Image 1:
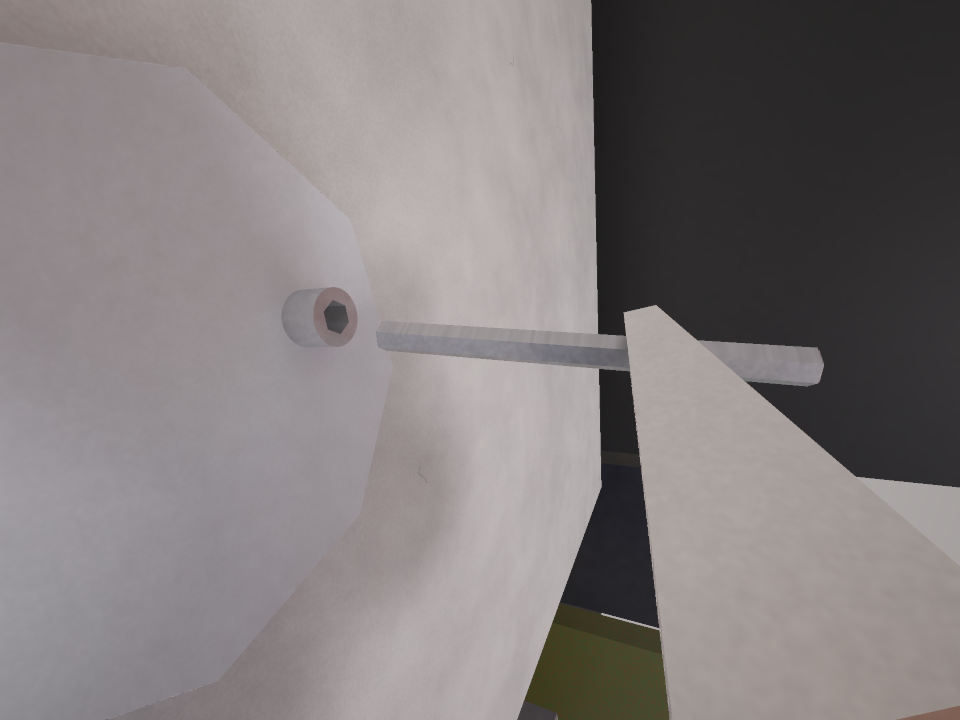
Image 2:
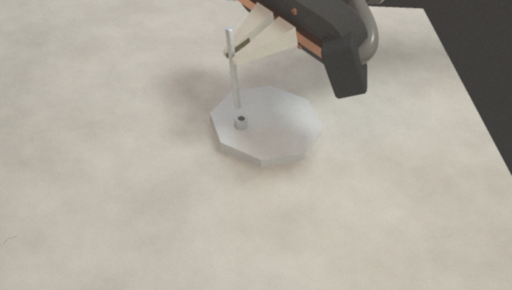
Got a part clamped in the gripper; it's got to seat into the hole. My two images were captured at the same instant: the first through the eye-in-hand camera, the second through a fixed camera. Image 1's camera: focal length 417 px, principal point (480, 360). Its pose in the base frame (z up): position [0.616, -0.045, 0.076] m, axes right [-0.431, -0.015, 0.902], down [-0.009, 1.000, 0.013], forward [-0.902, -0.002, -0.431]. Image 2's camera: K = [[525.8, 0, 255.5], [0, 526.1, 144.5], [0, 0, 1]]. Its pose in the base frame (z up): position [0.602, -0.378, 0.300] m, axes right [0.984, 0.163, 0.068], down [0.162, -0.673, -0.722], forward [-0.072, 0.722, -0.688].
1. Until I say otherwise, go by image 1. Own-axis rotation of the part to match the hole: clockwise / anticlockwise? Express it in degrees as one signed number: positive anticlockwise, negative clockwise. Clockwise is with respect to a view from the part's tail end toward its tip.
0
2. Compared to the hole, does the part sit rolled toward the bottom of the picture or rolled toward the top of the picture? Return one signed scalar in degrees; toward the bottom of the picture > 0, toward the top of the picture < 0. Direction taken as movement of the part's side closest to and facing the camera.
0
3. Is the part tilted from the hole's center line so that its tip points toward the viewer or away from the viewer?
toward
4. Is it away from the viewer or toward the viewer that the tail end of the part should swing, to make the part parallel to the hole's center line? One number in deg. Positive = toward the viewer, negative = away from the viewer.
9
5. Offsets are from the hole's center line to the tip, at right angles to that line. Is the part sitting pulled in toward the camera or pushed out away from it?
Pushed out away from the camera, 4 mm.
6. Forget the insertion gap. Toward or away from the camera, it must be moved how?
Toward the camera
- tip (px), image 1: (382, 335)
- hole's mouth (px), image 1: (336, 317)
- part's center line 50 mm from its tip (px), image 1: (664, 356)
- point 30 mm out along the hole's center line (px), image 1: (477, 311)
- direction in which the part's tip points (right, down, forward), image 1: [-0.96, -0.08, 0.28]
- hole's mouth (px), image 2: (241, 118)
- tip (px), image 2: (237, 107)
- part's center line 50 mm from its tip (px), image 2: (231, 53)
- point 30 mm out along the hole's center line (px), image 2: (243, 89)
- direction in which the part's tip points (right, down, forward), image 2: [0.07, 0.78, 0.62]
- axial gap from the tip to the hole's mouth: 8 mm
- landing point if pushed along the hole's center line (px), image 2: (237, 115)
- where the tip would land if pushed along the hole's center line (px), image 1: (351, 336)
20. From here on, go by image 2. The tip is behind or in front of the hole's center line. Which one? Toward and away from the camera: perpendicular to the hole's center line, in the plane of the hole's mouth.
behind
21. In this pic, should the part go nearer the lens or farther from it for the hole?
Nearer
